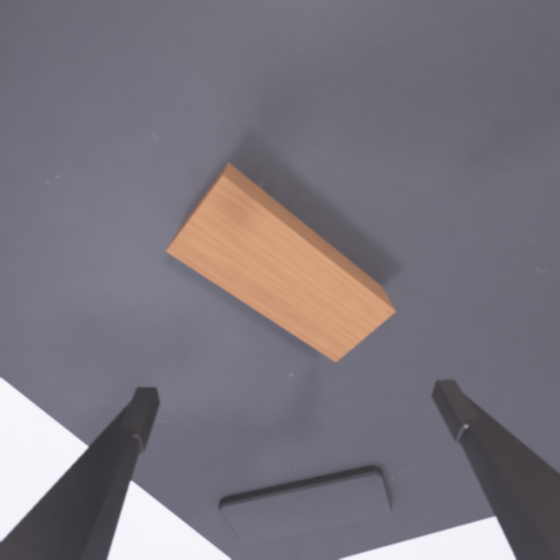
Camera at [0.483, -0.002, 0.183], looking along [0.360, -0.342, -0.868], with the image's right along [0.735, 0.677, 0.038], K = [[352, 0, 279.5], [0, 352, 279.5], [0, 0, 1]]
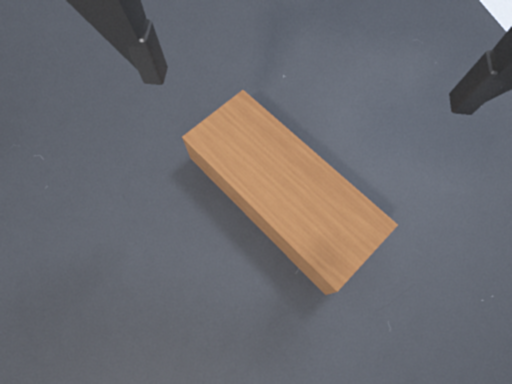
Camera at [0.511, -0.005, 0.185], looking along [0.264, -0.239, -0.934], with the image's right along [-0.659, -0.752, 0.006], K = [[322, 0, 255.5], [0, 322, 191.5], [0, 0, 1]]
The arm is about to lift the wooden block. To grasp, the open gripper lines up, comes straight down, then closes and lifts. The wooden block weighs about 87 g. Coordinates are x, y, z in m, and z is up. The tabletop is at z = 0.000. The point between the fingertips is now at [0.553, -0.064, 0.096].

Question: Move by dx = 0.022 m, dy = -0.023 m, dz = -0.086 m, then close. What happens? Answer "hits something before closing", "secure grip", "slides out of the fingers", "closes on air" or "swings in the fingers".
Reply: hits something before closing

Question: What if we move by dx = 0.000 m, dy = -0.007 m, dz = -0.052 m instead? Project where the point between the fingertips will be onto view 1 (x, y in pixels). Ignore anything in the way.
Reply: [279, 315]

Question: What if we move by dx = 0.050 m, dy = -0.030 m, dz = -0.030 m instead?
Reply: [323, 424]
